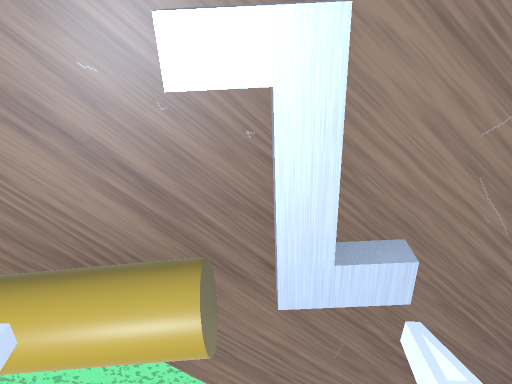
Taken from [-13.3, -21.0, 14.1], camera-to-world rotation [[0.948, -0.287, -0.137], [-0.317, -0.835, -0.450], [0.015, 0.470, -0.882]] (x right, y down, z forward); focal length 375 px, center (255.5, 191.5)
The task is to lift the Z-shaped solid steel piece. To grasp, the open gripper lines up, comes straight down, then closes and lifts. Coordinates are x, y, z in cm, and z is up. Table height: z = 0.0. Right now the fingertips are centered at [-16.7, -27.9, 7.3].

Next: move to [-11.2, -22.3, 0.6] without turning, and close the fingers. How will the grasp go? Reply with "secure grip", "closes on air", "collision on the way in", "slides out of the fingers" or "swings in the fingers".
collision on the way in

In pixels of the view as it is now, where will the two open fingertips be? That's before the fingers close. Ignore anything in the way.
[170, 10] and [473, 13]

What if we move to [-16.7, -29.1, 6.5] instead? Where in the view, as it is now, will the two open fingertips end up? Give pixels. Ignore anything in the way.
[56, 339] and [398, 337]

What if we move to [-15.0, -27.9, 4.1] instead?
[115, 239] and [420, 239]
